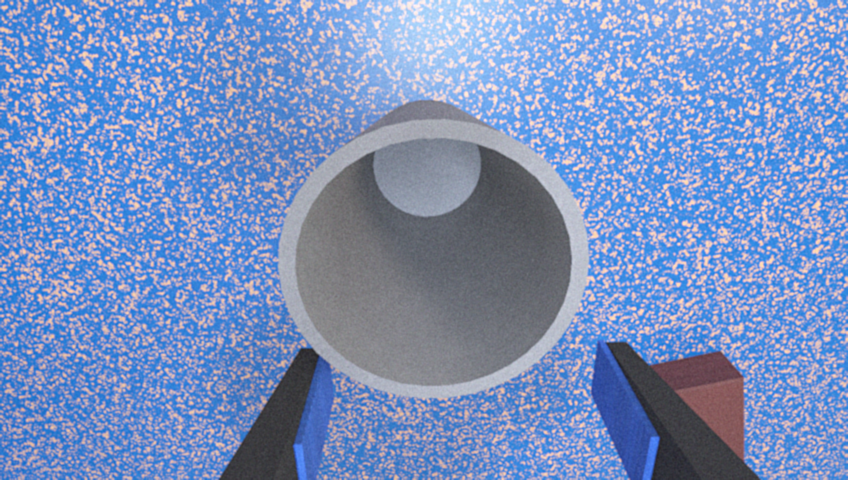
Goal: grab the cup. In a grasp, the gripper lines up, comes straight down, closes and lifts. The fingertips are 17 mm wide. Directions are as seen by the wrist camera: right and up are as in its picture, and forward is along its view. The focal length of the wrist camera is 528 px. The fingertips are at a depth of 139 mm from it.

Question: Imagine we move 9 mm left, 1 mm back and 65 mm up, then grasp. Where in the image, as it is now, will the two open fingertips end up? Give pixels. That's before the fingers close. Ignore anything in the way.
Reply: (296, 122) and (561, 117)

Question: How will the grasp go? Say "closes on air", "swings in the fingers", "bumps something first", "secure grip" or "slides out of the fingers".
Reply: secure grip
